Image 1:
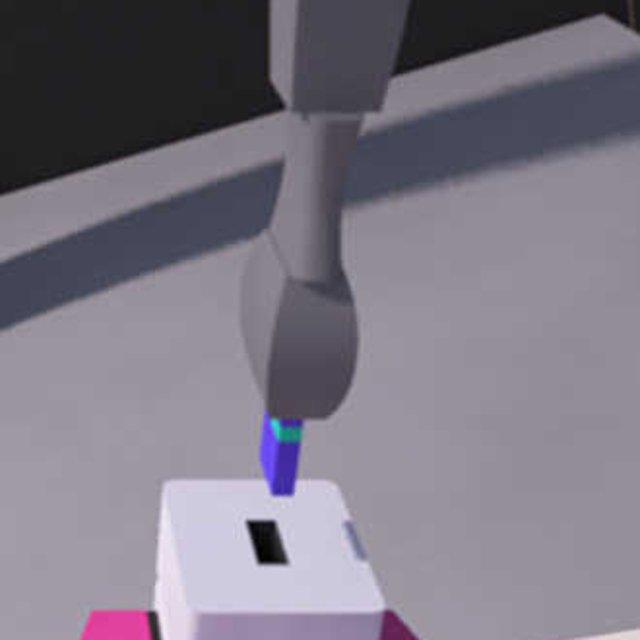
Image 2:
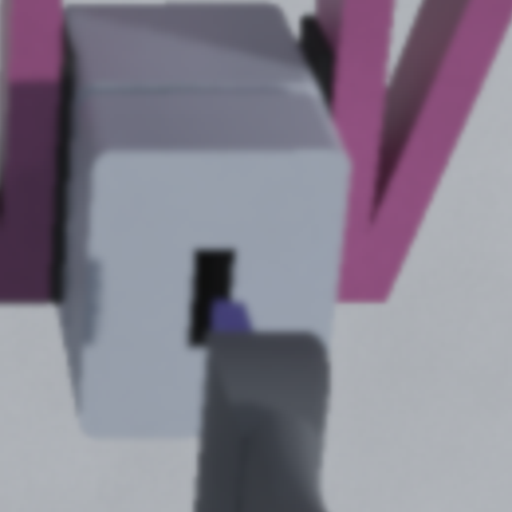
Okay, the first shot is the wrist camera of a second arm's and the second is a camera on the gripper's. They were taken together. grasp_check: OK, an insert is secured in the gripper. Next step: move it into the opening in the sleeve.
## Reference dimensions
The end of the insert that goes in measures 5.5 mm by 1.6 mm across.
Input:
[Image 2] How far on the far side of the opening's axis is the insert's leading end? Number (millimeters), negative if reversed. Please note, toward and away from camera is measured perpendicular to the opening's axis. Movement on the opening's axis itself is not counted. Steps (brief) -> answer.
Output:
Image 2: leading end at (224, 343), opening at (211, 298)
Image 1: leading end at (276, 477), opening at (266, 541)
Let g be the gap along the axis, d the offset away from image 2's camera, and s the offset to the right in image 2
s ≈ 0.0 mm
In image 2 it looks 2.5 mm out along the axis: 0.47 g + 0.88 d = 2.5
In image 1 it looks 4.7 mm out along the axis: 0.84 g + 0.46 d - 0.29 s = 4.7
Solving: g = 5.7 mm, d = -0.2 mm
Final answer: -0.2
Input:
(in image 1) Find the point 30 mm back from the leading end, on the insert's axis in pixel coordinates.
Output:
(328, 61)
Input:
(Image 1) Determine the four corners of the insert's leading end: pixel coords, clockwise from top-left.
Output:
(259, 458), (280, 458), (293, 497), (271, 497)
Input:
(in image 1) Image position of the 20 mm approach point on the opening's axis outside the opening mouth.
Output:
(297, 296)
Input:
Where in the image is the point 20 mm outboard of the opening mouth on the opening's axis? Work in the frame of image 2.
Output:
(265, 478)
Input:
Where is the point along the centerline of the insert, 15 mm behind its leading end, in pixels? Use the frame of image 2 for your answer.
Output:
(266, 482)
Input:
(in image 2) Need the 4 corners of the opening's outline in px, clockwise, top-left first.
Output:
(194, 248), (236, 248), (228, 347), (186, 348)
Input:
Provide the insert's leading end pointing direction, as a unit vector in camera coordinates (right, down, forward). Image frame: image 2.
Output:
[-0.04, -0.53, 0.85]
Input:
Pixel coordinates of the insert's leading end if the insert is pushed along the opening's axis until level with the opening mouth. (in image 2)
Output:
(210, 295)
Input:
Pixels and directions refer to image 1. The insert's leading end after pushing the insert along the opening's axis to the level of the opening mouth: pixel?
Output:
(267, 543)
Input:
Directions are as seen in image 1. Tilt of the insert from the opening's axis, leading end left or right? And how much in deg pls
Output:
0 degrees
